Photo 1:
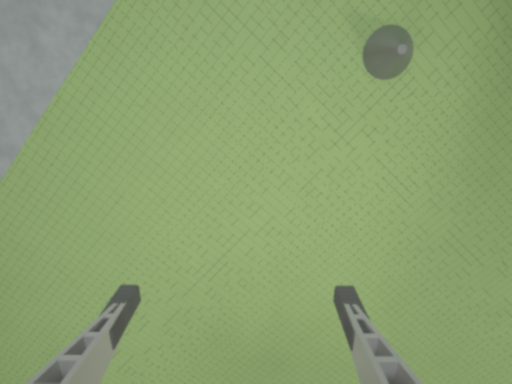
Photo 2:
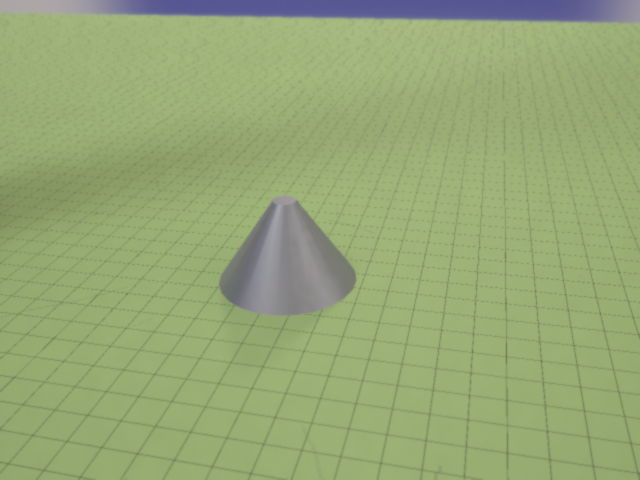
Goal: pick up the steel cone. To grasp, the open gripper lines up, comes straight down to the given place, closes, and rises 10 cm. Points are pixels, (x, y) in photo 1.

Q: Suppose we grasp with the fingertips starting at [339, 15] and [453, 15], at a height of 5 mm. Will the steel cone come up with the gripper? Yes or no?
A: No
